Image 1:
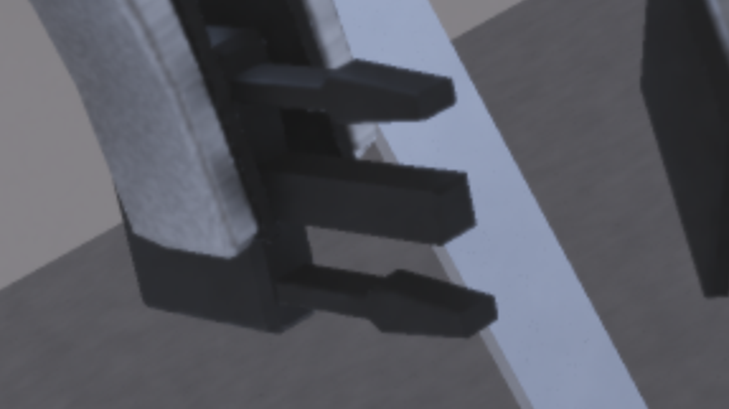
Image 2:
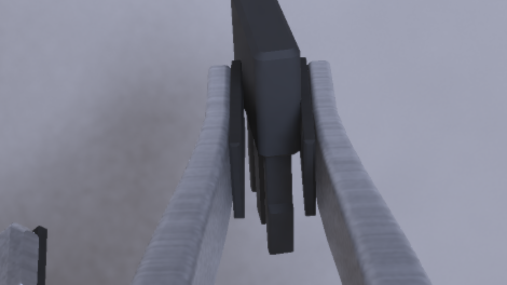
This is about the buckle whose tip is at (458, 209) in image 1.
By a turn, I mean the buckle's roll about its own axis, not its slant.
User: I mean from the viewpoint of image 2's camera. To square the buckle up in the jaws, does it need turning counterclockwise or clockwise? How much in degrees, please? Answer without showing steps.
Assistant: clockwise, 9 degrees
